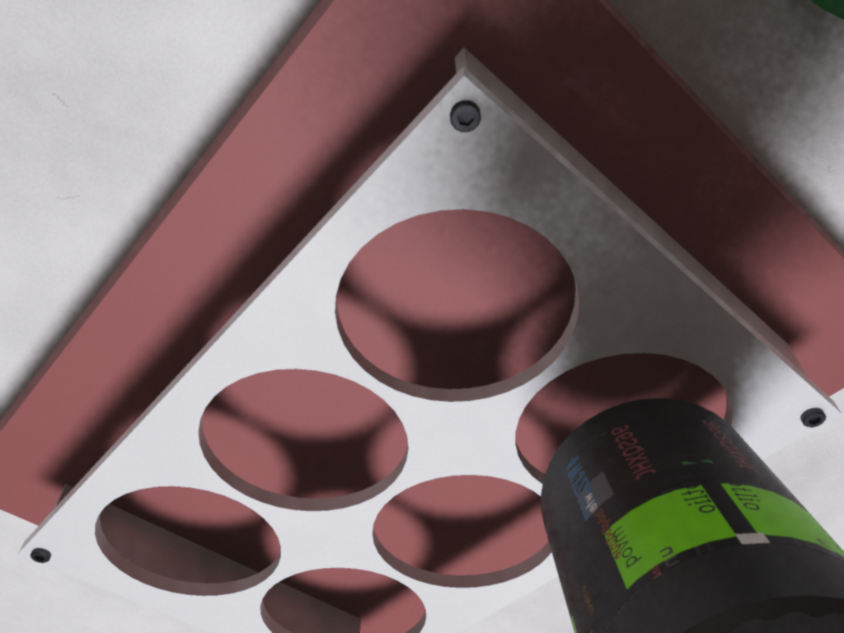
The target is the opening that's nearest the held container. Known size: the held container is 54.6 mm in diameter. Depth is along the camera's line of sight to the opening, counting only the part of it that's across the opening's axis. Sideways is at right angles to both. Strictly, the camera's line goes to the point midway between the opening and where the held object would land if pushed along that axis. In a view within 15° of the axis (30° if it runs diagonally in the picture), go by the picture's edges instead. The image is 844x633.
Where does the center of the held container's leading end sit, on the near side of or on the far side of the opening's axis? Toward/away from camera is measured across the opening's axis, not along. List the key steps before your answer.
Leading end at (645, 492), opening at (621, 433)
Gap along the axis ≈ 16.2 mm
Pushed straight in, it lands at (631, 444)
Its miss has a component of 13.4 px to the far side
Scale that way ≈ 2.46 px/mm
Offset = 13.4 / 2.46 = 5.4 mm
Answer: far side

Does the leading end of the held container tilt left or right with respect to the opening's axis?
left

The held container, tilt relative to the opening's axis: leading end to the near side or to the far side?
far side
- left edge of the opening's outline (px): (518, 457)
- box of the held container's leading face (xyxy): [547, 402, 744, 575]
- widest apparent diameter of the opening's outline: 219 px
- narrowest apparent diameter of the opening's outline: 144 px
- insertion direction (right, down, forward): [0.01, -0.63, 0.78]
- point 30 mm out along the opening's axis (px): (647, 526)
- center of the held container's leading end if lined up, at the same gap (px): (635, 480)
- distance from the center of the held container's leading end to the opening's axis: 5.7 mm
